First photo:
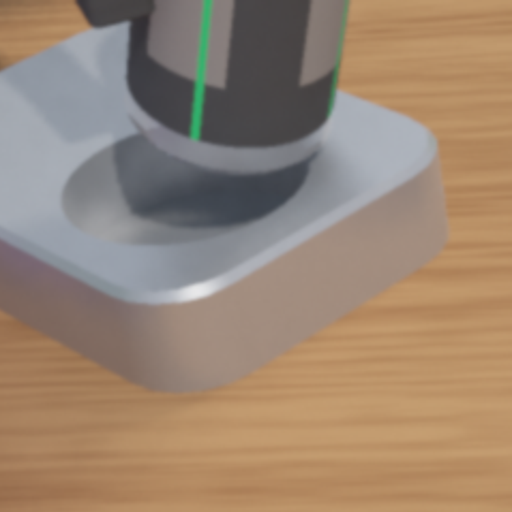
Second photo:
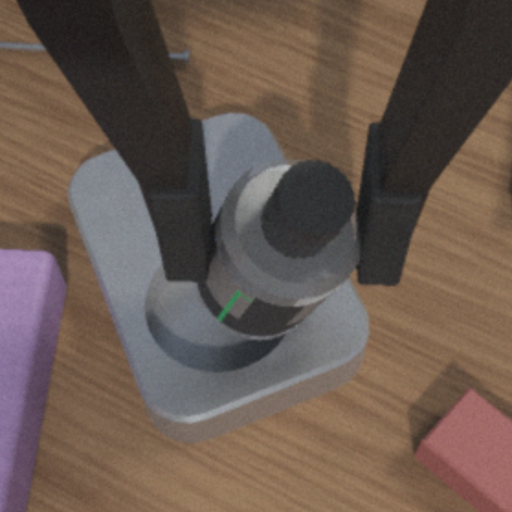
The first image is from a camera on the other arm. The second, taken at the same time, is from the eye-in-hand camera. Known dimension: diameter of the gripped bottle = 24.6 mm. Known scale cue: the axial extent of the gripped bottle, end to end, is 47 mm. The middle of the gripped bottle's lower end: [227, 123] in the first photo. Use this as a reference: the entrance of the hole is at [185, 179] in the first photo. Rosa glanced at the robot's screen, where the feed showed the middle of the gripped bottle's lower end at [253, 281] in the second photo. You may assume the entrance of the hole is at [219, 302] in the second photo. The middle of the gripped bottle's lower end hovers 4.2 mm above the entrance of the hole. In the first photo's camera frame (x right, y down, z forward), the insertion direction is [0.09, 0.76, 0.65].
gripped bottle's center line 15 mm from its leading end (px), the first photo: [239, 15]
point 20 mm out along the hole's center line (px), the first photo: [150, 24]
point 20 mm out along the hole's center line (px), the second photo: [213, 253]
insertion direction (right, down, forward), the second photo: [0.00, 0.48, 0.88]
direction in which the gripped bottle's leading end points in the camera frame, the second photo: [-0.23, 0.28, 0.93]
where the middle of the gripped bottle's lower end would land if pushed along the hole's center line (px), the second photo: [253, 291]
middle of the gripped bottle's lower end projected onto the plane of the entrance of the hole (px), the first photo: [233, 154]
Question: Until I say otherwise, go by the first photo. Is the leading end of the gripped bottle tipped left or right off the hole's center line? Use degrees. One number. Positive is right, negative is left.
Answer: -15
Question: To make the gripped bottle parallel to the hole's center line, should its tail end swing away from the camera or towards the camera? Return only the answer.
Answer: away
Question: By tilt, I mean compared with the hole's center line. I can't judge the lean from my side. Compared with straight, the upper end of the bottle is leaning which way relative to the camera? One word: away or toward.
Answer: toward
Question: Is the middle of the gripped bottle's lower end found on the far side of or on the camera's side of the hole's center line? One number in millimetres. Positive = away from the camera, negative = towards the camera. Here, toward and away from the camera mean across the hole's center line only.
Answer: 3.9
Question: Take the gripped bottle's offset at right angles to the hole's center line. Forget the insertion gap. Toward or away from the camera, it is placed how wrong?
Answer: Too far away from the camera
